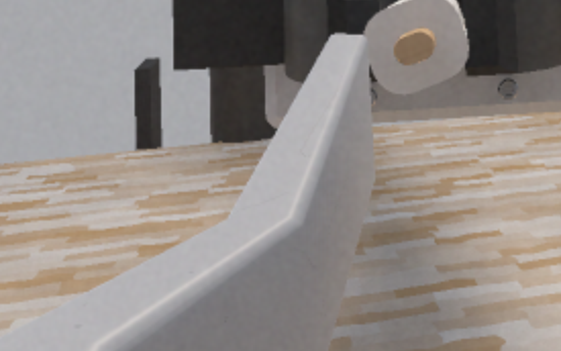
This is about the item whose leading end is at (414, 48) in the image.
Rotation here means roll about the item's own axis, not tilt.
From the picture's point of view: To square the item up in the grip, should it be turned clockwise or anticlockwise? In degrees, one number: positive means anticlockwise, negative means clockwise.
-19
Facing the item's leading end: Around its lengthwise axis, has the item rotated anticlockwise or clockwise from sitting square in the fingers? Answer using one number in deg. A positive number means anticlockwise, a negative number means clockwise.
19
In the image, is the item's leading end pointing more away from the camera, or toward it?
Toward
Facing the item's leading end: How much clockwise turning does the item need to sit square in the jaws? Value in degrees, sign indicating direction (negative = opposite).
19
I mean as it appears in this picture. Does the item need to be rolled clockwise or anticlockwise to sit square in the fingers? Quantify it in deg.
Clockwise, 19°
